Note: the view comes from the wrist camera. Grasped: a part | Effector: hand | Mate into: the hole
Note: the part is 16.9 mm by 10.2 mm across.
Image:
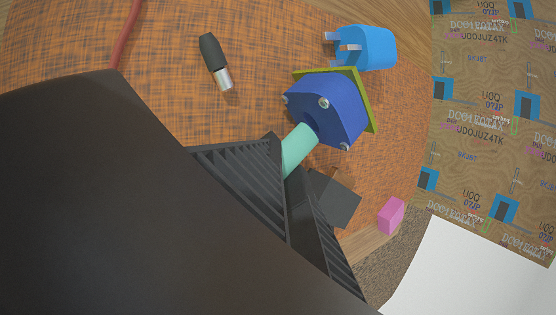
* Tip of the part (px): (309, 132)
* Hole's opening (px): (311, 122)
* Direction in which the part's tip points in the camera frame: [0.67, -0.70, 0.25]
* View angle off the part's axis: 64.6°
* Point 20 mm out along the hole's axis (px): (289, 144)
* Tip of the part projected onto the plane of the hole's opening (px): (315, 126)

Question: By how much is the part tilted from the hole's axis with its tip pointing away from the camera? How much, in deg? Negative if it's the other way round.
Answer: 1.8

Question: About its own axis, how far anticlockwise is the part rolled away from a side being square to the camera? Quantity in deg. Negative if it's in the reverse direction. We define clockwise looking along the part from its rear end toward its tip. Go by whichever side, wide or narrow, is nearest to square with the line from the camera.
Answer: -17.0

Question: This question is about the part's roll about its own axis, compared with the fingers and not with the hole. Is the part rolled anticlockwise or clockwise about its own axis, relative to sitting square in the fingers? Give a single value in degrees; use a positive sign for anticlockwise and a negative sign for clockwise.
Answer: 3.7

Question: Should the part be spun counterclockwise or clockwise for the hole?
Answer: Clockwise

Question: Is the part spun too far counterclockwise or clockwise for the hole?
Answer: Counterclockwise

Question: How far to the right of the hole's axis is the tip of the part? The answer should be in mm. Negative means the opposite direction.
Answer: 3
